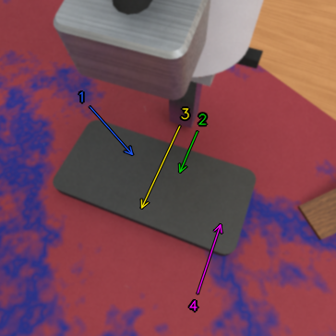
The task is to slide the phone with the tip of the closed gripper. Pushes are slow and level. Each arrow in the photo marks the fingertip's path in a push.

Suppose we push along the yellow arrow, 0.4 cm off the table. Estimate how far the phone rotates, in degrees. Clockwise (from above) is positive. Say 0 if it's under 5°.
0
